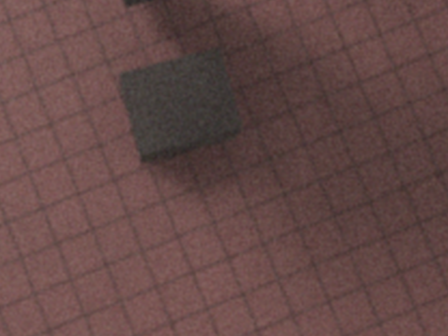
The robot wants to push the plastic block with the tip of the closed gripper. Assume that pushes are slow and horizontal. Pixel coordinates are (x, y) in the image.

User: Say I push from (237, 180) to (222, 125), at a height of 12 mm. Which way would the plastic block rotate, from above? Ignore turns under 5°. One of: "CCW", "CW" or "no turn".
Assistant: CCW
